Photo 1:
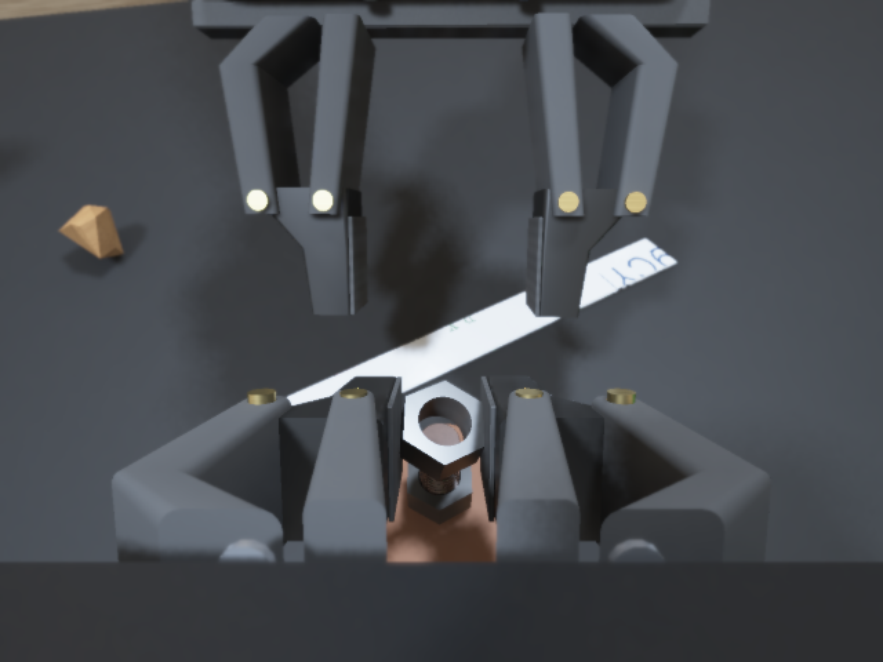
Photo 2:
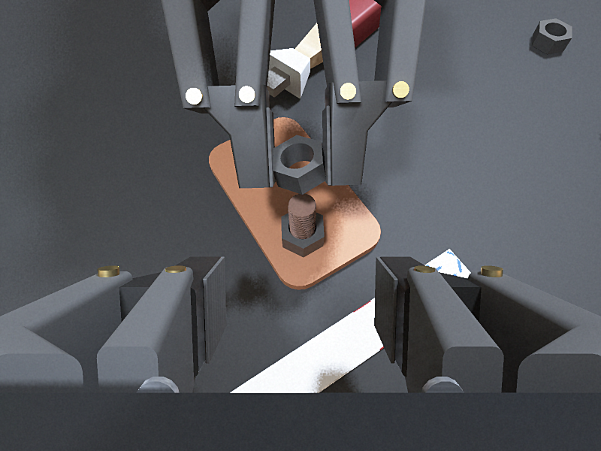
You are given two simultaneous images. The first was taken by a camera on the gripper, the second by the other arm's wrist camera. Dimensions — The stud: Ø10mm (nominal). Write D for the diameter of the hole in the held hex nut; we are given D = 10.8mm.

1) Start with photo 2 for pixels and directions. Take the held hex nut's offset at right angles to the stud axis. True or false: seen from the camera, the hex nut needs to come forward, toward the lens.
True
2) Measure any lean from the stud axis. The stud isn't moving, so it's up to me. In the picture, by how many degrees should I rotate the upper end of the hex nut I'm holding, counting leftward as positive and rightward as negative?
-10°
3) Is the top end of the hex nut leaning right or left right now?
Left
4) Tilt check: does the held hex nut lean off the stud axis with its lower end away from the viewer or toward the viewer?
Toward
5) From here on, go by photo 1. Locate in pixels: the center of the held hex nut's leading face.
(438, 439)
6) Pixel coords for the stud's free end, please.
(439, 440)
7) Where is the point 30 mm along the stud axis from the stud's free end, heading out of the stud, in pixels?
(438, 356)
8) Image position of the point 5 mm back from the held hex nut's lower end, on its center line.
(442, 428)
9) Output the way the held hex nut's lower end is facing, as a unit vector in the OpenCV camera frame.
[-0.17, 0.58, 0.79]
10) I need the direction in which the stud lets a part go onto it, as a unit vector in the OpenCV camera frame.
[0.00, 0.67, 0.74]
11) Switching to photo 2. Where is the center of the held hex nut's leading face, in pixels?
(301, 173)
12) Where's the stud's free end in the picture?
(302, 204)
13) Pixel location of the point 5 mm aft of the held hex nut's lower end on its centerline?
(299, 163)
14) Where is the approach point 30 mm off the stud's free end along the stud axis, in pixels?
(301, 150)
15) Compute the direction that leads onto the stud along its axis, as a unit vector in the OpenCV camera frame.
[0.01, 0.47, 0.88]
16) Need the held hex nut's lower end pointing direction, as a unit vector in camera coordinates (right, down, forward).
[0.18, 0.55, 0.82]
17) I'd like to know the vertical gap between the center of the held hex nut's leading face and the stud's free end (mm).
10.2 mm
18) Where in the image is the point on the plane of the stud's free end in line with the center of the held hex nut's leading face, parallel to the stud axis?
(302, 190)
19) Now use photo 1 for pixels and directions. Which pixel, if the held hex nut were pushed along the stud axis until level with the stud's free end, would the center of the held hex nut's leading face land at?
(438, 464)
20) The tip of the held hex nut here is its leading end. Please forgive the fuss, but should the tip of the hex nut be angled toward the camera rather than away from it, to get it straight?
Yes
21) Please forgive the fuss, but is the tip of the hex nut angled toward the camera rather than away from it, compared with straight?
No
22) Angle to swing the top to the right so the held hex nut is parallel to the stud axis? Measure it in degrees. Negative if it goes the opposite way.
-10
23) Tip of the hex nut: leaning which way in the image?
Left
